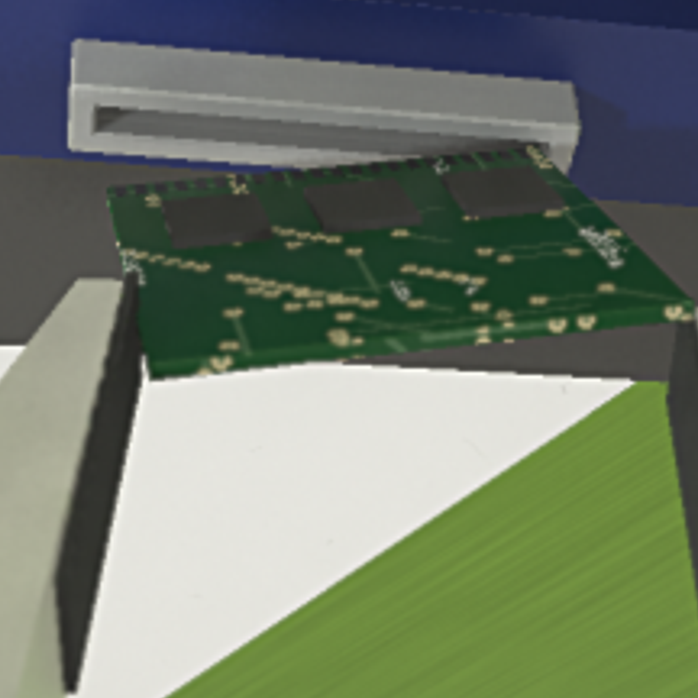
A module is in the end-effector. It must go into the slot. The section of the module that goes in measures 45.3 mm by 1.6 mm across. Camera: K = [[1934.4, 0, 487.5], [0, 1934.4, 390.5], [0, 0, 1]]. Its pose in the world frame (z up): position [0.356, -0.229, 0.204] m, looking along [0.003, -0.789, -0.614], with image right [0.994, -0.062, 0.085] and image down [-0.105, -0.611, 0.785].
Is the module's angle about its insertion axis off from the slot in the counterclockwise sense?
Yes.
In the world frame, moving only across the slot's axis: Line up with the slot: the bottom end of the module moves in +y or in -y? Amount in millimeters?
+y, 1.2 mm
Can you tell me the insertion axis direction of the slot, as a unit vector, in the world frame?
[0.00, 0.00, -1.00]
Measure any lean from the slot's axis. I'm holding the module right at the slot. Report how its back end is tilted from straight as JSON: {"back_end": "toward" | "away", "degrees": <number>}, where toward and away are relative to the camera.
{"back_end": "toward", "degrees": 29.1}
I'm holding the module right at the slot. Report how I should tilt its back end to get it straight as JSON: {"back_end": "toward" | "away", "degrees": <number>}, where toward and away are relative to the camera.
{"back_end": "away", "degrees": 29.1}
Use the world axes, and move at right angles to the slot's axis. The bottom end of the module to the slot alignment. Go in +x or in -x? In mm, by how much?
+x, 0.3 mm
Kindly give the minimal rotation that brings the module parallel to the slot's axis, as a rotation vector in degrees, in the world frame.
[28, -12, 0]
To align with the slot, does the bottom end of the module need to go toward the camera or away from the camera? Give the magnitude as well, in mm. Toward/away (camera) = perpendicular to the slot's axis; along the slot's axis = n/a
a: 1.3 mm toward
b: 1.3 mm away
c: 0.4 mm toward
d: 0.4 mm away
a
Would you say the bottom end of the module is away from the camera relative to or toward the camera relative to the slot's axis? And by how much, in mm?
Away, 1.3 mm
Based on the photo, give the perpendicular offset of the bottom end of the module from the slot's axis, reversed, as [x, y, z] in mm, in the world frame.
[0.3, 1.2, 0.0]
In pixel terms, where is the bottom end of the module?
(327,173)
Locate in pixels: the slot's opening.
(327,140)
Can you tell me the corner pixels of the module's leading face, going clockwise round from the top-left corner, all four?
(109,186), (533,146), (533,161), (111,201)
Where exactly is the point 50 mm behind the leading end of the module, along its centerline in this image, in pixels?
(429,340)
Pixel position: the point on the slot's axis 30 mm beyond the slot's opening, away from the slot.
(338,362)
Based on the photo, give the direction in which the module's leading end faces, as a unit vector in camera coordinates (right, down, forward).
[-0.24, -0.37, 0.90]
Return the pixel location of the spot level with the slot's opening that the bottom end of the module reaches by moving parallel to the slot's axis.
(325,149)
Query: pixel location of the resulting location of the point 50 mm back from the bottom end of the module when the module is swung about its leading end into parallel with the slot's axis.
(346,578)
